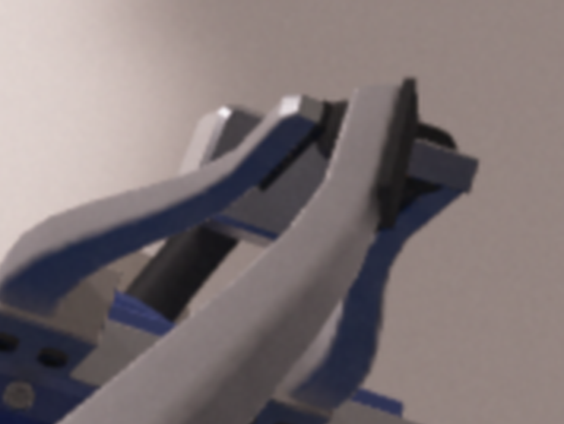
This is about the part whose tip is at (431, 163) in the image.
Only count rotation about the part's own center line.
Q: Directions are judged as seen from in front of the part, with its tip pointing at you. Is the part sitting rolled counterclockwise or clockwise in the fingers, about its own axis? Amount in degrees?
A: 5° counterclockwise
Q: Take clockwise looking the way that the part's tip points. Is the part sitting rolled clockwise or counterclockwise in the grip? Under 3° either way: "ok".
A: clockwise
